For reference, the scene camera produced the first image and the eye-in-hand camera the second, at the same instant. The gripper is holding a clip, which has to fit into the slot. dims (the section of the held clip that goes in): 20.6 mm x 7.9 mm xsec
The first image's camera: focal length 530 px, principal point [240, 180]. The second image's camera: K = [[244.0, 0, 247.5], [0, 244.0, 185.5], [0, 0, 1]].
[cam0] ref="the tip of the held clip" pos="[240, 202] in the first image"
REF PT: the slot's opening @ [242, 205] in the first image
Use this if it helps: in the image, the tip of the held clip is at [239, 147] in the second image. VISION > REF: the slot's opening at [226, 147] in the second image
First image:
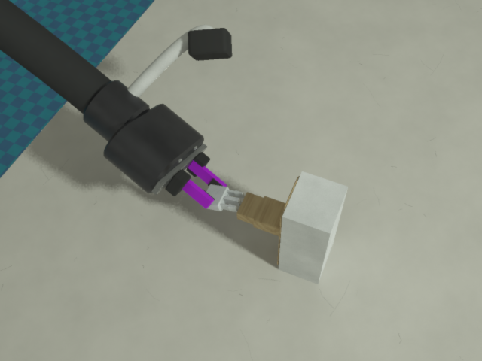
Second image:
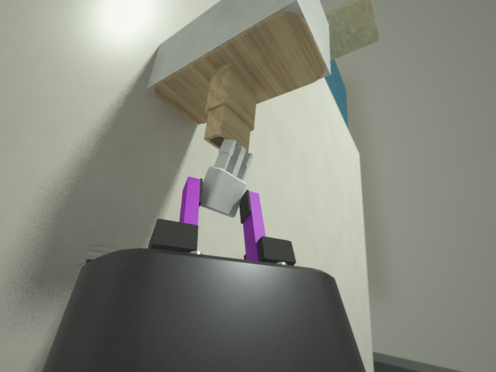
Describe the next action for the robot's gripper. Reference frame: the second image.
Tilt the clip's back end 13° right and 12° closer to the camera, pivoting on its leading end. Shift the clip 6.9 mm left and 4.2 mm farther from the camera. Then guide it straight in.
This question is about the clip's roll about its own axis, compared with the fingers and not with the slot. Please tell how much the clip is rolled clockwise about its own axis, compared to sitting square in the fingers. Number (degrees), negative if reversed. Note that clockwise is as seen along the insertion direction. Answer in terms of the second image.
30
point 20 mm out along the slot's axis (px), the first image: [223, 198]
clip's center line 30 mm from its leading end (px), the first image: [213, 197]
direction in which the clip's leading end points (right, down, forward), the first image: [0.87, 0.14, -0.48]
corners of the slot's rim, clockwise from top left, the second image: [208, 139], [220, 135], [244, 153], [232, 156]
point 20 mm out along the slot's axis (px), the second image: [222, 178]
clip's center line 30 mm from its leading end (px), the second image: [220, 197]
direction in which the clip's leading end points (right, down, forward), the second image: [0.33, -0.93, 0.16]
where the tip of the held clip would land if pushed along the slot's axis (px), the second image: [239, 145]
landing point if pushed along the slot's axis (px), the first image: [241, 202]
